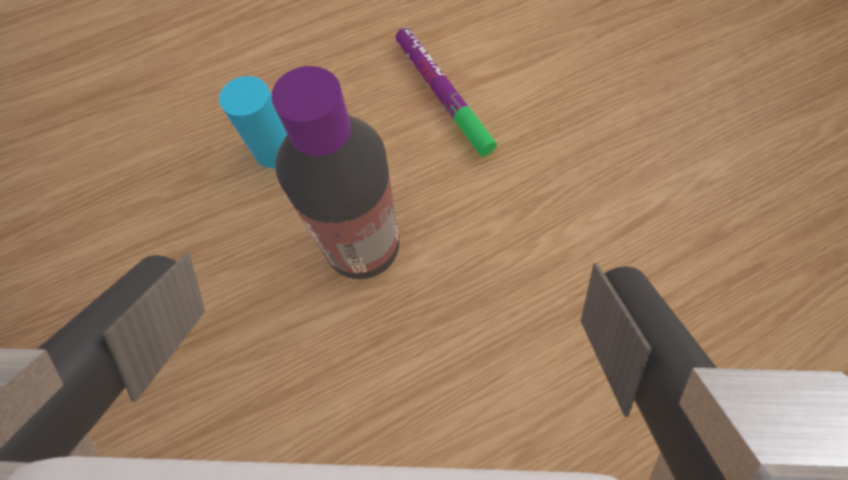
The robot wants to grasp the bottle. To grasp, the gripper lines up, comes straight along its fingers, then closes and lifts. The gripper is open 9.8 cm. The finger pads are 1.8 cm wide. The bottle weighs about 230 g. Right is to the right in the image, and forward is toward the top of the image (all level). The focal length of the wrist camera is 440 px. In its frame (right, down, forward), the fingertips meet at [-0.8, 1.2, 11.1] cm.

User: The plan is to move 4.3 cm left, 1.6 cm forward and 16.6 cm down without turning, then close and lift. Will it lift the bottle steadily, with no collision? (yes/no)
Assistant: no

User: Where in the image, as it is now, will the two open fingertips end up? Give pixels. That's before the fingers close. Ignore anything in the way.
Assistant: [263, 335] and [422, 340]

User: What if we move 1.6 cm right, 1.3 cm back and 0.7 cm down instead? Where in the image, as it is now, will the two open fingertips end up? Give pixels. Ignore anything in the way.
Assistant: [263, 337] and [648, 348]

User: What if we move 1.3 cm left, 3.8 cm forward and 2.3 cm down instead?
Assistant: [215, 192] and [508, 199]
